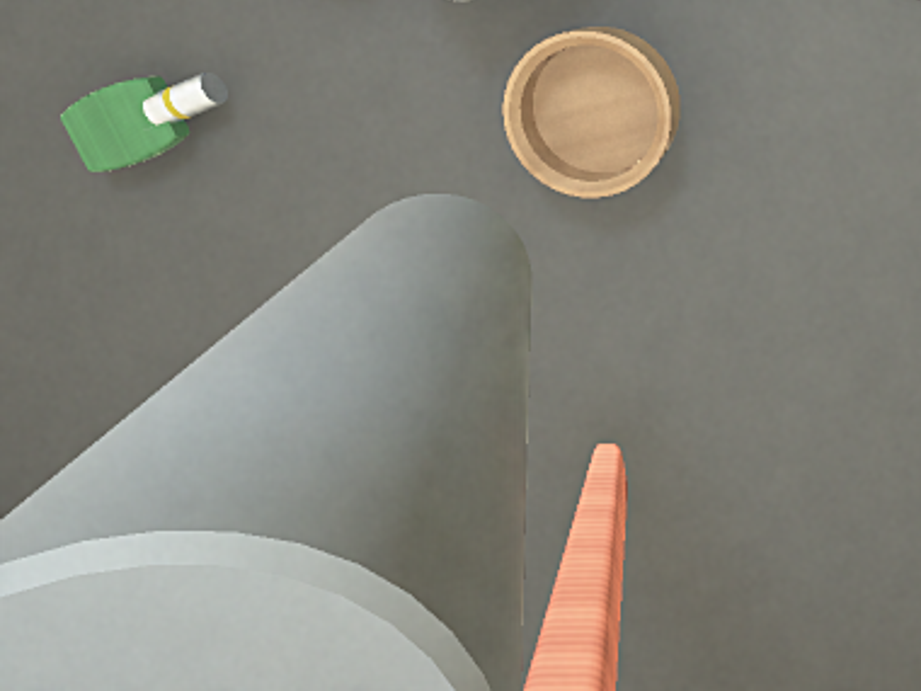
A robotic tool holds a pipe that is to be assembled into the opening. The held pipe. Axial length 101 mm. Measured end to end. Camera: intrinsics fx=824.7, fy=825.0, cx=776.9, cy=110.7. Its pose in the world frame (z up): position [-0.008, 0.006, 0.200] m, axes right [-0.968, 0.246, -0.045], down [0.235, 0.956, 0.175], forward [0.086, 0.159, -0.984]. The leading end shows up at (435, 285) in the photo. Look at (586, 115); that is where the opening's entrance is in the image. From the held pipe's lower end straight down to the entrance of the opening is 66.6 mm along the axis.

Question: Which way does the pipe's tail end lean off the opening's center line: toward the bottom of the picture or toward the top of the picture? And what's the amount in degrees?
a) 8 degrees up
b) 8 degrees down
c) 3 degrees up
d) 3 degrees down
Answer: a
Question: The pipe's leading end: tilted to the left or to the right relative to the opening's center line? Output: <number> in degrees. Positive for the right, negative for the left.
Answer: -19
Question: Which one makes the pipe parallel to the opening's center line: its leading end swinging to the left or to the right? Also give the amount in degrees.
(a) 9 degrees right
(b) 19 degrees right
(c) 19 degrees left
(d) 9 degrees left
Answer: b
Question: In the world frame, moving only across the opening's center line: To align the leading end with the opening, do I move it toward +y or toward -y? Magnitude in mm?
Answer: -y, 12.8 mm
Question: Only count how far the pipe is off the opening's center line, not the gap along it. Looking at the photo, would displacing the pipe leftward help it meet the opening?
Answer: No
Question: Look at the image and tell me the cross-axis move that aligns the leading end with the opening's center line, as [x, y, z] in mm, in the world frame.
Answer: [-9.5, -12.8, 0.0]
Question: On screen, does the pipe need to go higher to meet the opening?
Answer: Yes
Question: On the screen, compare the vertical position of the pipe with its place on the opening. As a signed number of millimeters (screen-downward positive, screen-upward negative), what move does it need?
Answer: -14.7 mm
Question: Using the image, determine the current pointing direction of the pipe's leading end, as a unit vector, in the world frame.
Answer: [0.34, 0.05, -0.94]
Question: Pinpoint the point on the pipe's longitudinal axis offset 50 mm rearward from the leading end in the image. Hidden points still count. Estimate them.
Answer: (374, 409)
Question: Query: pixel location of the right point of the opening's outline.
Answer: (656, 116)
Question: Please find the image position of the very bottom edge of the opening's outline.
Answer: (589, 183)
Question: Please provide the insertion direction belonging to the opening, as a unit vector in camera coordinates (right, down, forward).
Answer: [0.04, -0.17, 0.98]
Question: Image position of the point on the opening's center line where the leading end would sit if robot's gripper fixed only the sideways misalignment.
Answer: (467, 194)
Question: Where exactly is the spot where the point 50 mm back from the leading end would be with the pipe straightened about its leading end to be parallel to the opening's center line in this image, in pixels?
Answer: (199, 485)
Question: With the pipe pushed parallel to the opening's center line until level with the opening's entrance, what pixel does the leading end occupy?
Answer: (563, 177)
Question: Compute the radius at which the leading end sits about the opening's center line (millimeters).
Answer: 16.0 mm
